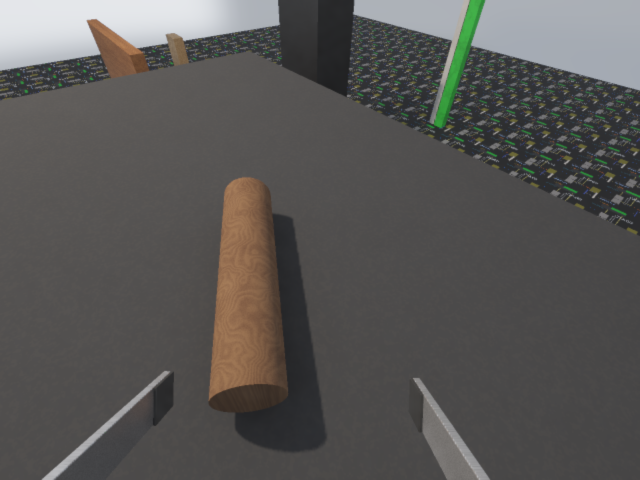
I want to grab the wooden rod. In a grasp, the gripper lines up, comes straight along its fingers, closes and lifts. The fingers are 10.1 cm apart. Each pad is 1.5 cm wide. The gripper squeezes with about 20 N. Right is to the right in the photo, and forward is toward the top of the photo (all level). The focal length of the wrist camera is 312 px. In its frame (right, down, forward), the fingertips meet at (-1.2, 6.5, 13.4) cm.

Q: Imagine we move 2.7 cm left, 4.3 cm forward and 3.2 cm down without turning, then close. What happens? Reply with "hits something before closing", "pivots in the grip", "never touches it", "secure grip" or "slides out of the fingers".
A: secure grip

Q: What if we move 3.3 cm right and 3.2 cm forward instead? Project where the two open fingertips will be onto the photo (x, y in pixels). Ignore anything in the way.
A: (260, 321) and (461, 327)

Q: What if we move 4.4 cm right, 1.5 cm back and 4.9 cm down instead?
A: (280, 452) and (478, 457)

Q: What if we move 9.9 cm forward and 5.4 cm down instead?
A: (237, 279) and (367, 282)

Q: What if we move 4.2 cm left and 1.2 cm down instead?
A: (89, 397) and (311, 403)

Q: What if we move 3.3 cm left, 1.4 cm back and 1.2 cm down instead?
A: (93, 432) and (331, 438)

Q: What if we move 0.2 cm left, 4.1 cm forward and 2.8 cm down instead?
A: (208, 331) and (381, 335)
